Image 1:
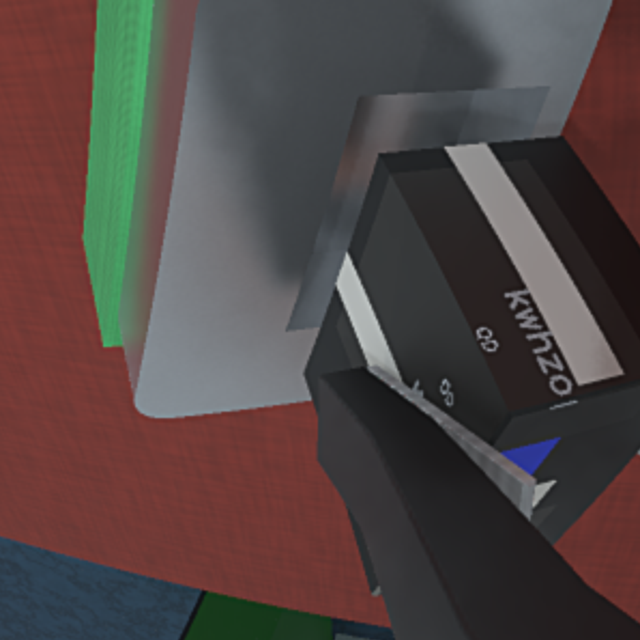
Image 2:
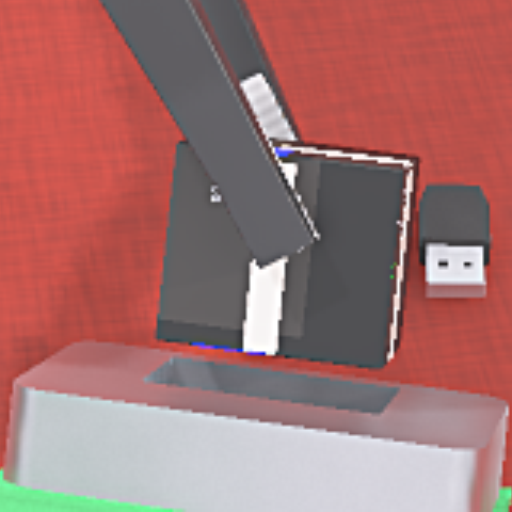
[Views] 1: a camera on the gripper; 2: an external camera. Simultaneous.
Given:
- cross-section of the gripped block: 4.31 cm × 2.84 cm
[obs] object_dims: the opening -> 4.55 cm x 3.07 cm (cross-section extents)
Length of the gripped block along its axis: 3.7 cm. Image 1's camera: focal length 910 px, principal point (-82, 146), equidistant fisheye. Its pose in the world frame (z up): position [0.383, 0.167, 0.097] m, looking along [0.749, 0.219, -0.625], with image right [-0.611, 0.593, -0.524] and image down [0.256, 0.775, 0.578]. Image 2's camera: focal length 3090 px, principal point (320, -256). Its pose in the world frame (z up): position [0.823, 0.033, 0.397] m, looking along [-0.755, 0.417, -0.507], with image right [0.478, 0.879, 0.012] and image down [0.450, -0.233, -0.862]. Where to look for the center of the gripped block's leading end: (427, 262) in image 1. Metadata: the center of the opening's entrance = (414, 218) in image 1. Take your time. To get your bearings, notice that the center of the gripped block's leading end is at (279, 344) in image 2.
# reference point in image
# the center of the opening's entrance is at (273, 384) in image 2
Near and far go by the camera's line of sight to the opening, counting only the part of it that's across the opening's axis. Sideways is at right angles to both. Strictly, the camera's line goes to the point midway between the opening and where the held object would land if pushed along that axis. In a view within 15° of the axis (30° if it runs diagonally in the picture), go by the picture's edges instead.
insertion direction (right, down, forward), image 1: [-0.02, -0.65, 0.76]
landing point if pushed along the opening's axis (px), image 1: (406, 222)
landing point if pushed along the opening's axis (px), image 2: (274, 386)
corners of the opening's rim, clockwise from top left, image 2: (140, 381), (173, 356), (401, 388), (380, 414)

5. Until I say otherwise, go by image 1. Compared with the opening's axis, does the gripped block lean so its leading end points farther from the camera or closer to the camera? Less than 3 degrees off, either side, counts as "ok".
ok

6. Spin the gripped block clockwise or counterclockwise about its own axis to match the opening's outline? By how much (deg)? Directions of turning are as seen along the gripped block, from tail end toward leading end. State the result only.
clockwise, 1 degree
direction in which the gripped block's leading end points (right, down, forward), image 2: [-0.11, 0.99, -0.03]
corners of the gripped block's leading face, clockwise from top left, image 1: (379, 153), (557, 136), (459, 343), (305, 368)
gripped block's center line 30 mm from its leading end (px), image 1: (512, 445)
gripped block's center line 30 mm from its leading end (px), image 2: (296, 187)
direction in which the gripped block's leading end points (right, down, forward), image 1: [-0.02, -0.64, 0.77]
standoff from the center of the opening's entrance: 7.9 mm
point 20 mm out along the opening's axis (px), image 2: (284, 279)

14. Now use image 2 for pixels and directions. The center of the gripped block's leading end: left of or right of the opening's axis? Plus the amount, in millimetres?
right, 0.3 mm
